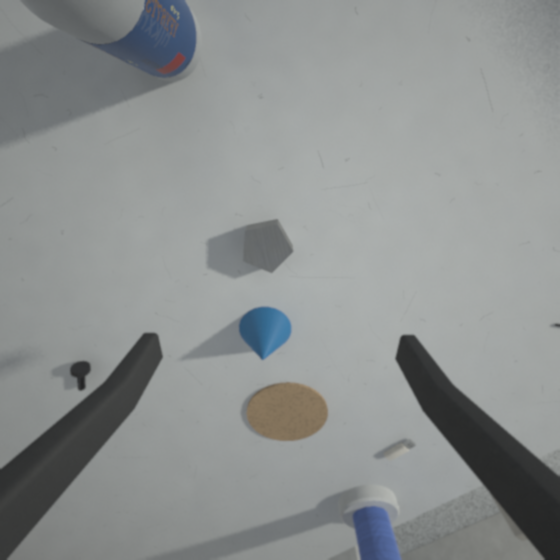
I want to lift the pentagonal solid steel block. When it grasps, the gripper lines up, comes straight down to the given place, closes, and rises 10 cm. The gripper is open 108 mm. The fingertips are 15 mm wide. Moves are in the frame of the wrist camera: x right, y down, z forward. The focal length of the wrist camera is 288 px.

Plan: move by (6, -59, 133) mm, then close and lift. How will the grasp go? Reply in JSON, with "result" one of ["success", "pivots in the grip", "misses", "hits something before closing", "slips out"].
{"result": "success"}

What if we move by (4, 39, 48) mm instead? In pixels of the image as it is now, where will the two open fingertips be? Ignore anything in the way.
(198, 390) and (372, 391)

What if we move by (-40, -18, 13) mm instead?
(92, 303) and (307, 305)

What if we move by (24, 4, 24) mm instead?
(224, 343) and (424, 344)
